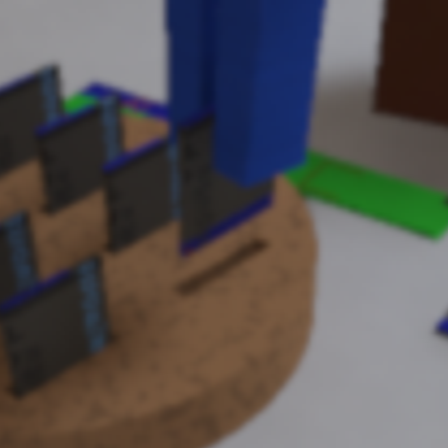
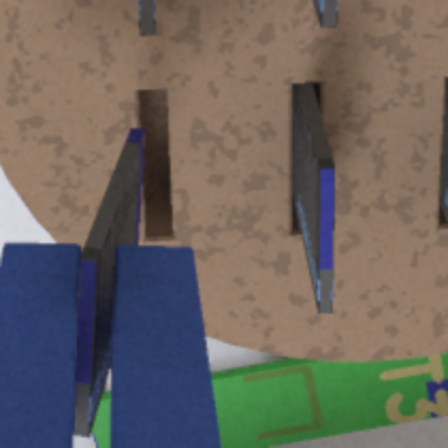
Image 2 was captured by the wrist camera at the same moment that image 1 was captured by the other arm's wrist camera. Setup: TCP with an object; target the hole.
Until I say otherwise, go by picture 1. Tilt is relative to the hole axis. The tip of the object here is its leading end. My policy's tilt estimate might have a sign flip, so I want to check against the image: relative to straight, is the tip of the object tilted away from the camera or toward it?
The tip is tilted away from the camera.
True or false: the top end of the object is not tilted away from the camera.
True
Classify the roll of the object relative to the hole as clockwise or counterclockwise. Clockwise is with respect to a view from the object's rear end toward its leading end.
Clockwise
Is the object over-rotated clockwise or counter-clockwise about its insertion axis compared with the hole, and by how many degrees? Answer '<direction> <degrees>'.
clockwise 5
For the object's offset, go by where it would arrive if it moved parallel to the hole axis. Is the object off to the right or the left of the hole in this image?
The right
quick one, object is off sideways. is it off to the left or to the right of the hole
to the right
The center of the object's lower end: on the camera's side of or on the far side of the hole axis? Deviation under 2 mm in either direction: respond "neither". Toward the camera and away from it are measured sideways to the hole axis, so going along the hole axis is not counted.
Camera's side
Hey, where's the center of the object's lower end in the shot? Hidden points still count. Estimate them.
(226, 230)
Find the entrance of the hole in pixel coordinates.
(221, 266)
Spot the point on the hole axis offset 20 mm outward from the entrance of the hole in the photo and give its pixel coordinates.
(219, 181)
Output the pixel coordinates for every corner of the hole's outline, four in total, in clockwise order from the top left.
(170, 288), (255, 236), (269, 244), (184, 297)
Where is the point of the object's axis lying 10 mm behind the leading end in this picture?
(228, 192)
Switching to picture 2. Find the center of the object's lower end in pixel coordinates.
(134, 204)
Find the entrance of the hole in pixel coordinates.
(156, 166)
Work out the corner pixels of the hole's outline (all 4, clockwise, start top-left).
(137, 91), (167, 90), (173, 238), (145, 239)
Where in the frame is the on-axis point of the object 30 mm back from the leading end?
(88, 339)
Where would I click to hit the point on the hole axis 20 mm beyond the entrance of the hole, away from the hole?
(158, 254)
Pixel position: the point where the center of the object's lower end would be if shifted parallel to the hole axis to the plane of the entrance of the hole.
(134, 159)
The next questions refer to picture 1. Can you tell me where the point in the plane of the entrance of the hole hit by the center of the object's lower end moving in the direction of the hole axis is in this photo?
(227, 274)
